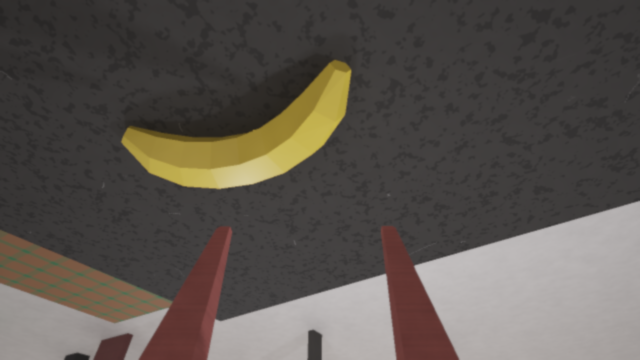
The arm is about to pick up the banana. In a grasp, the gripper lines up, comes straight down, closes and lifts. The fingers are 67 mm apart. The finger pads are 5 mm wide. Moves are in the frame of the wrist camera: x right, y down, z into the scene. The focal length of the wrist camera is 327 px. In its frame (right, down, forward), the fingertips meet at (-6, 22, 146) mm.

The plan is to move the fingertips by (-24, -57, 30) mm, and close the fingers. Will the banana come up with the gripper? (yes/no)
no

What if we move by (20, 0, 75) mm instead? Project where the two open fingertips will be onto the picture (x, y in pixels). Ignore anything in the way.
(291, 212) and (390, 211)

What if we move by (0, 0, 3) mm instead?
(232, 228) and (380, 227)

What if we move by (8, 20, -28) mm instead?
(233, 296) and (419, 296)

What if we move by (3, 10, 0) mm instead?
(238, 251) and (389, 251)

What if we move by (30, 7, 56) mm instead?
(304, 226) and (413, 225)

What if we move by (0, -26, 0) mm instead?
(231, 169) and (381, 168)

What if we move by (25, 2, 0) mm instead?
(286, 233) and (437, 232)

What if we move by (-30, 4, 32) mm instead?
(191, 227) and (314, 226)
